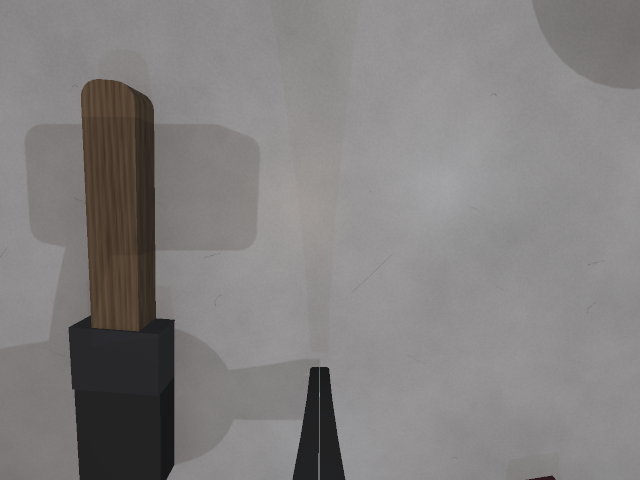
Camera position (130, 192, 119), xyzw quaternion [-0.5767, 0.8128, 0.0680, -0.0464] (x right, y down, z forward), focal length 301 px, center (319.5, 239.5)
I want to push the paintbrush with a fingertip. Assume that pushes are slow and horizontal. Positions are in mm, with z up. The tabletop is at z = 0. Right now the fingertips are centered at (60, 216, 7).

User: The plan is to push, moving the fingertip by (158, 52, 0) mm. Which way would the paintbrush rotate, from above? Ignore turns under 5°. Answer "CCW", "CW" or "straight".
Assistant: CCW
